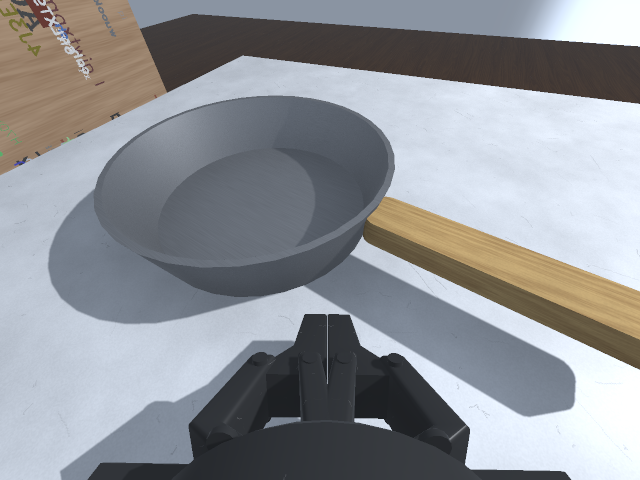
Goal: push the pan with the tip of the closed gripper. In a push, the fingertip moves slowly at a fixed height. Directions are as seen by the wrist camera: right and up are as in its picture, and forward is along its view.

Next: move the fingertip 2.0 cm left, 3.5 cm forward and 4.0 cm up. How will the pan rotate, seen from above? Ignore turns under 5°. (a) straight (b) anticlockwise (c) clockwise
a
